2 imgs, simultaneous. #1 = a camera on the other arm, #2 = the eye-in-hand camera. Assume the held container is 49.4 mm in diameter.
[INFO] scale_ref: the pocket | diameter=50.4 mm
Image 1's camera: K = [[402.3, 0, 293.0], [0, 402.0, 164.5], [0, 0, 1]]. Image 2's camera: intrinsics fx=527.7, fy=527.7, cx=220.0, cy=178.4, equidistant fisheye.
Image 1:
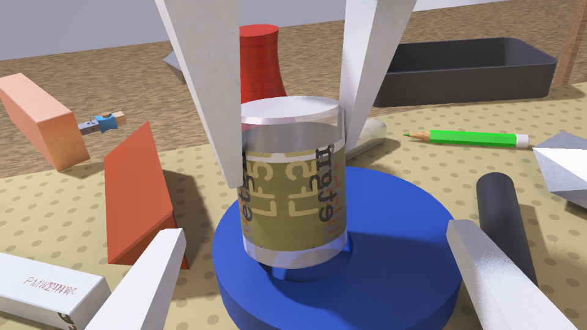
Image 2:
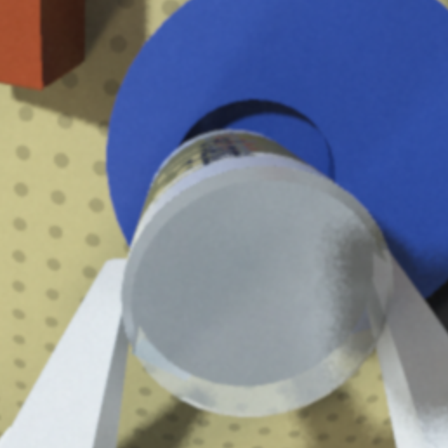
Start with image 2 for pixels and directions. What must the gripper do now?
Tilt the held container's back end 5.4° left and 11.0° farther from the camera, pivoting on its leading end. Move the held container 7.4 mm right and 6.0 mm closer to the camera. Then push it straight in.
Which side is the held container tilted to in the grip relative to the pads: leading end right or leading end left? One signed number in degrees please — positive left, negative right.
4.9
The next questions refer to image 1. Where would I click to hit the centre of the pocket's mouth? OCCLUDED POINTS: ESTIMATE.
(303, 244)
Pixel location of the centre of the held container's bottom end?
(295, 241)
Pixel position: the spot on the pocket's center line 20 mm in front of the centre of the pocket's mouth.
(301, 214)
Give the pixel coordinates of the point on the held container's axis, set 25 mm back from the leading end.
(292, 193)
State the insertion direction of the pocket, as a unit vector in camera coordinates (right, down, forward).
[0.06, 0.85, 0.53]
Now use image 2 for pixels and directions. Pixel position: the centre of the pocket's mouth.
(254, 179)
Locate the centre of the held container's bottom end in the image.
(230, 213)
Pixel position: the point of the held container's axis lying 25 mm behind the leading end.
(239, 238)
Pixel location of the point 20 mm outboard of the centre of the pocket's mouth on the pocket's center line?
(257, 207)
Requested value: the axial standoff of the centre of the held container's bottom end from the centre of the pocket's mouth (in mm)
10.5
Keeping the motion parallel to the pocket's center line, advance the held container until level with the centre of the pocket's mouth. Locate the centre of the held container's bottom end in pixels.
(230, 198)
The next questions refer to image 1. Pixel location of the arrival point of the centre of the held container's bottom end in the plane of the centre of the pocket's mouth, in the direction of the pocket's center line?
(296, 257)
